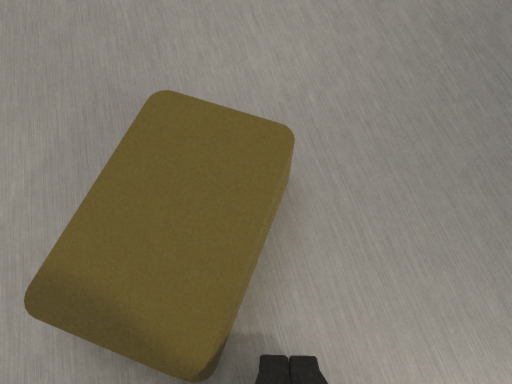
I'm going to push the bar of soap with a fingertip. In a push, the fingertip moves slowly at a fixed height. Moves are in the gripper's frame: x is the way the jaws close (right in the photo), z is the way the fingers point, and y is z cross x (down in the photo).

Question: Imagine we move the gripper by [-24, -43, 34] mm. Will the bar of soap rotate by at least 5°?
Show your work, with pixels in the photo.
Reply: The push goes from [287, 375] to [223, 213].
In the photo, it goes mostly up.
The center of mass is at [179, 224]. Projected to the push's height, it's at [182, 232].
The push's line passes right of the center of mass.
Pushing up, right of the center of mass, turns it counterclockwise.
Answer: Yes.
